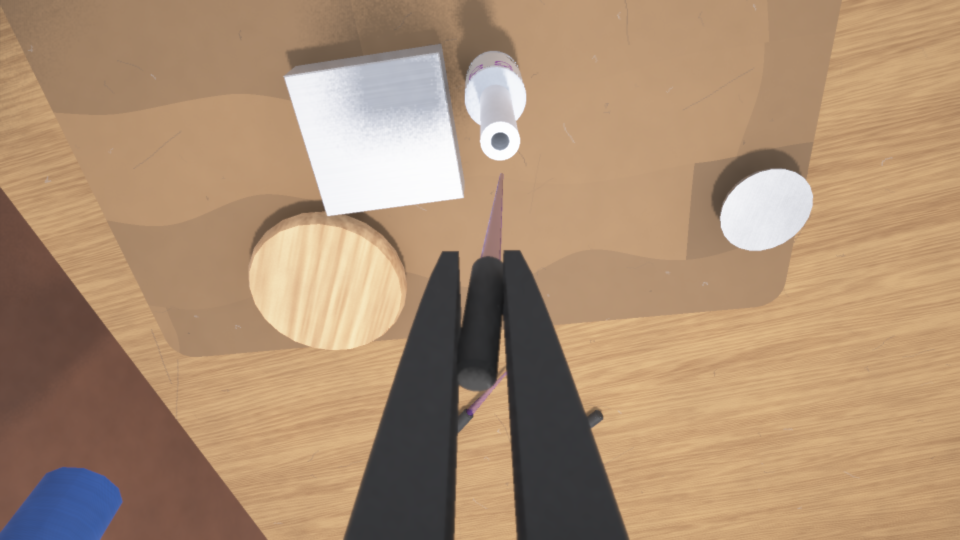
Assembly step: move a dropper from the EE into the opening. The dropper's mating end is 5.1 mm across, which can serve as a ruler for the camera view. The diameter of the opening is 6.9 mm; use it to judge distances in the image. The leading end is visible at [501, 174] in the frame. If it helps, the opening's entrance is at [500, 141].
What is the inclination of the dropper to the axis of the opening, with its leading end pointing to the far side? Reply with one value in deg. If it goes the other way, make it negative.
-2
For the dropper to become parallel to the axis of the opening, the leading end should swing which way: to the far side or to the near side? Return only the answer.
Far side
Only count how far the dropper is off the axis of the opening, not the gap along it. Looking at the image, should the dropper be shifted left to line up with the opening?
No
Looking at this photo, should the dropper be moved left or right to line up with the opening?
It should be moved right.
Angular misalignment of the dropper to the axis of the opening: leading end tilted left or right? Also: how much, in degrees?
Right, 6 deg
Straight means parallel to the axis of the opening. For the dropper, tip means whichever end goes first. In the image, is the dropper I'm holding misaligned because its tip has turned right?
Yes
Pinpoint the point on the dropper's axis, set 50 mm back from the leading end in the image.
[490, 262]
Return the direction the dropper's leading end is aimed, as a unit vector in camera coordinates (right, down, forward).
[0.09, -0.55, 0.83]
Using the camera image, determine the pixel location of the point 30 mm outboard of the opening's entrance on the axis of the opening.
[503, 173]
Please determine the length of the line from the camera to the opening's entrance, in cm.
20.7 cm
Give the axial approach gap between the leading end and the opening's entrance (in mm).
31 mm
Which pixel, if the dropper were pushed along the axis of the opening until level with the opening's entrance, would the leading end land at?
[498, 141]
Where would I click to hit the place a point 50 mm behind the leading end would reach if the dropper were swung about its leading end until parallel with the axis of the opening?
[509, 255]
